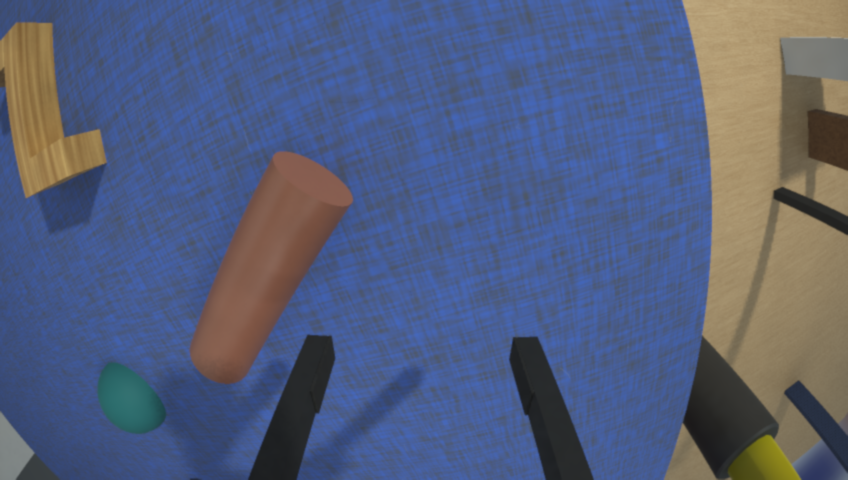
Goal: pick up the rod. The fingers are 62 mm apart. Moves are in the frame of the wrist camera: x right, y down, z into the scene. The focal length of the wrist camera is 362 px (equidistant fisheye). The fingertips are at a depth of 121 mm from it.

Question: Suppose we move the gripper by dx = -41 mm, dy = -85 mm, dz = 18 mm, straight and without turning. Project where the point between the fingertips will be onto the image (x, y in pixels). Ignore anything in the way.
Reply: (321, 122)

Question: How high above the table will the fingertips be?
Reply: -5 mm

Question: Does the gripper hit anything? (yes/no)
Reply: yes
